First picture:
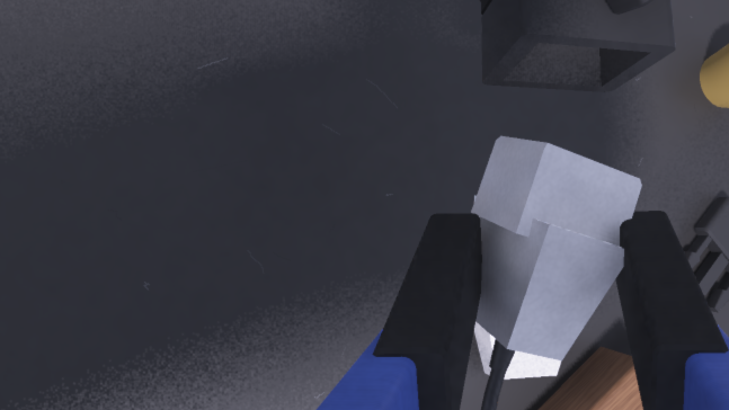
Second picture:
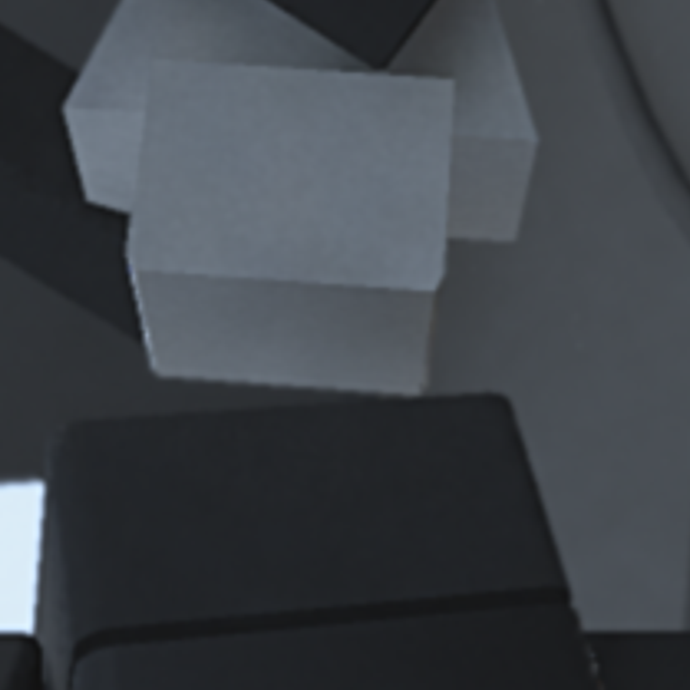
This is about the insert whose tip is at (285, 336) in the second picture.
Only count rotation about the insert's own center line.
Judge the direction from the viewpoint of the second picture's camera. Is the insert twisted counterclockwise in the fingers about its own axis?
yes

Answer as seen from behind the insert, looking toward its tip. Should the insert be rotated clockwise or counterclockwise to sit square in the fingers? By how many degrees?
counterclockwise, 29 degrees

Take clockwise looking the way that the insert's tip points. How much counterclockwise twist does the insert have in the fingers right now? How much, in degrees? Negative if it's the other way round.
-29
